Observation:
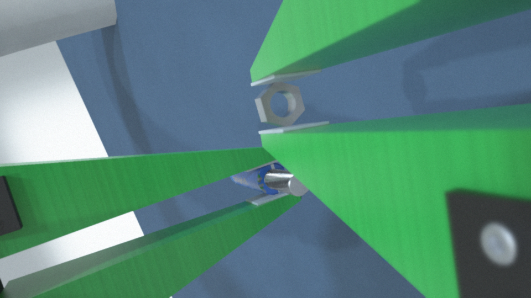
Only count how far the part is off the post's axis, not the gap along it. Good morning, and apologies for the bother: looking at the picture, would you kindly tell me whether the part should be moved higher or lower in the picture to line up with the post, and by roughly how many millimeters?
Lower, by 25.8 mm
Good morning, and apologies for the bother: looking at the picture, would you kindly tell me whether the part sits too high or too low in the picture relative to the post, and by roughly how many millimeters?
Too high, by 25.8 mm
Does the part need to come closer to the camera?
No.
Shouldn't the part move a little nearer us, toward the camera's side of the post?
No
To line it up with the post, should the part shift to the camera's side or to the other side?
the other side
